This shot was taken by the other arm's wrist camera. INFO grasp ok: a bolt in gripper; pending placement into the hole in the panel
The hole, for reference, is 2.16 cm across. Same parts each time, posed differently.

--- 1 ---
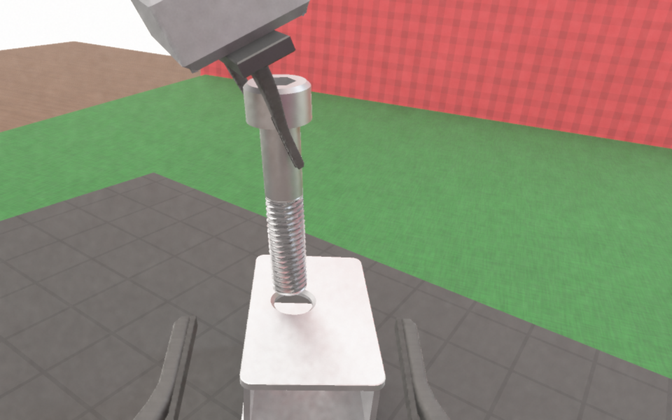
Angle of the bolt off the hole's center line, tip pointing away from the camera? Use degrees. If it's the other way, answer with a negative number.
2
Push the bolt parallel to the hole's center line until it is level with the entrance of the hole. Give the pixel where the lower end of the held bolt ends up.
(289, 296)
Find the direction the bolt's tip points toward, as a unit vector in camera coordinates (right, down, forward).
[0.01, 0.89, 0.46]
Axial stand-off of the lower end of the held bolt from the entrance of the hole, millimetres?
6.9 mm

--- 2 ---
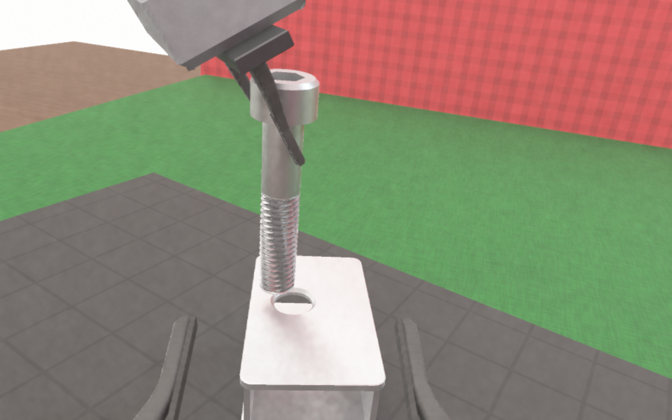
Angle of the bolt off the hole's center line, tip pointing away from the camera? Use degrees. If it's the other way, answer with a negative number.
3
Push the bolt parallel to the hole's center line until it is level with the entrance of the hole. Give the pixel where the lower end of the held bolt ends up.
(276, 299)
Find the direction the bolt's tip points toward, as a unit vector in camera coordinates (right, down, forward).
[-0.09, 0.88, 0.46]
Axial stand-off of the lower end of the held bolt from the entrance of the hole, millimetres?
9.7 mm

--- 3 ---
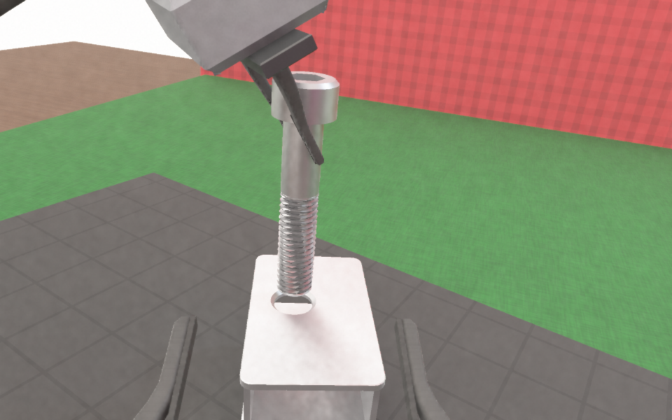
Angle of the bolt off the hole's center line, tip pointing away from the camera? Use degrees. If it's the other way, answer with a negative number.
0
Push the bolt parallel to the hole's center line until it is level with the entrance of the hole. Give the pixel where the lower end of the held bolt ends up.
(293, 300)
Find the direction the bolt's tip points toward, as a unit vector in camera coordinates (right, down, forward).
[-0.08, 0.90, 0.42]
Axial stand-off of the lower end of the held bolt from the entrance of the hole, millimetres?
9.0 mm

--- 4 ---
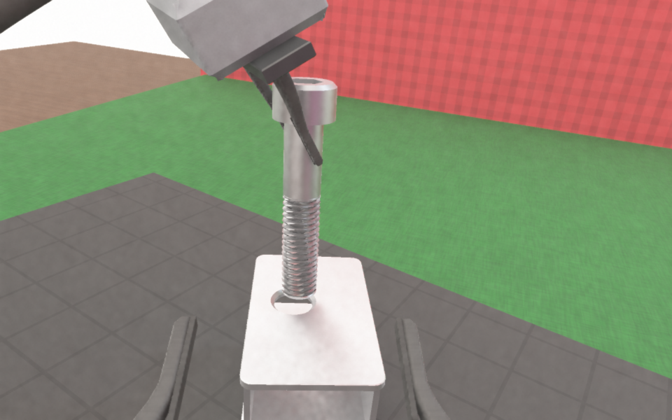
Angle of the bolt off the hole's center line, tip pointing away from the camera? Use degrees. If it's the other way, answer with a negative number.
-3
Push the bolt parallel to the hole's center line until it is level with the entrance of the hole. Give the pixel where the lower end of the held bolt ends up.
(298, 299)
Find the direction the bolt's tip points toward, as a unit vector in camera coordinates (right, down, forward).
[-0.05, 0.93, 0.37]
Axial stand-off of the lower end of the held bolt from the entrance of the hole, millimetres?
5.8 mm

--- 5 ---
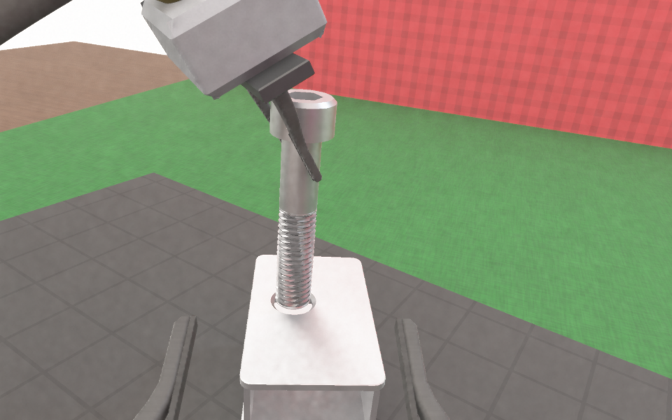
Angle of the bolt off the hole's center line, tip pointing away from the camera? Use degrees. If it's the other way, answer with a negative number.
0
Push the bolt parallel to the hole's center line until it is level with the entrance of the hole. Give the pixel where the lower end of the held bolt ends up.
(292, 300)
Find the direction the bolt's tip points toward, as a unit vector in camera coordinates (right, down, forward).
[-0.08, 0.90, 0.42]
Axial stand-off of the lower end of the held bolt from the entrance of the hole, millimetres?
0.4 mm

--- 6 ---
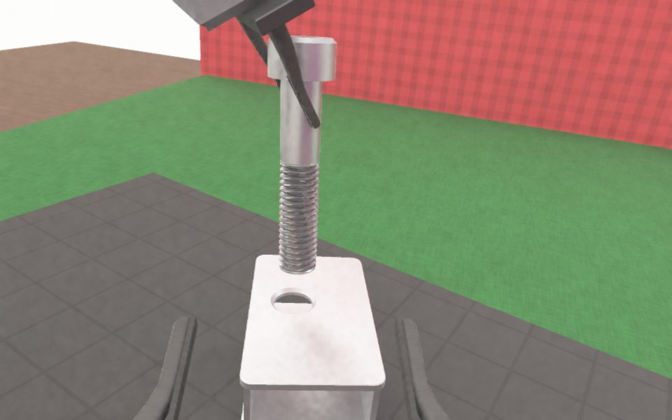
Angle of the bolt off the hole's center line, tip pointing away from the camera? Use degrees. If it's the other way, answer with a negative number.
-5
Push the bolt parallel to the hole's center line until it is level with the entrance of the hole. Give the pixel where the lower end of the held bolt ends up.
(295, 308)
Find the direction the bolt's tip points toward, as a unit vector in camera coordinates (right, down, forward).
[-0.05, 0.94, 0.34]
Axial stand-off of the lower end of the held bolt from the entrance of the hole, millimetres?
26.6 mm

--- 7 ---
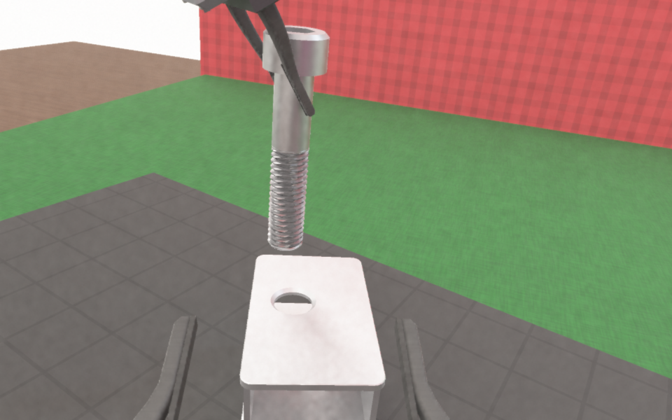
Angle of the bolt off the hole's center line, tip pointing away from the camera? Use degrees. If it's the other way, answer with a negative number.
1
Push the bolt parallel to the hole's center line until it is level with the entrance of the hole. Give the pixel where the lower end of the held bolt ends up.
(283, 283)
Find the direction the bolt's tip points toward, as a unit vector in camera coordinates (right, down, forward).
[-0.09, 0.89, 0.44]
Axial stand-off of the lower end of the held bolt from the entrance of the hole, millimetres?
27.7 mm

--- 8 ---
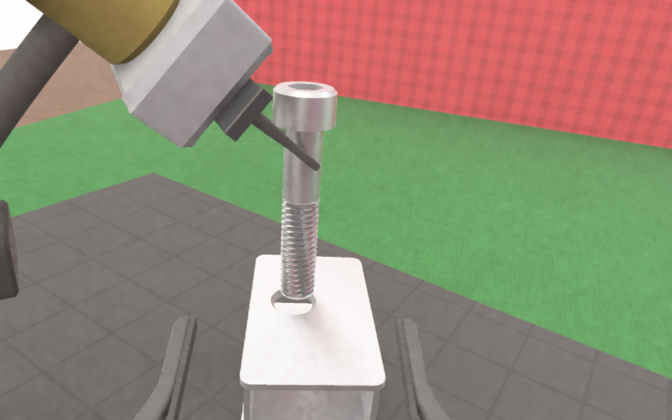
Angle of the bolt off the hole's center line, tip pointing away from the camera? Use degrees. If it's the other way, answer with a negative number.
-2
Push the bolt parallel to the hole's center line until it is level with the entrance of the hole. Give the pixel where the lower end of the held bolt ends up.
(296, 294)
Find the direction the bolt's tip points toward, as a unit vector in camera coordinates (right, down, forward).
[-0.07, 0.91, 0.40]
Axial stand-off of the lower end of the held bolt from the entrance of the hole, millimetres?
2.9 mm
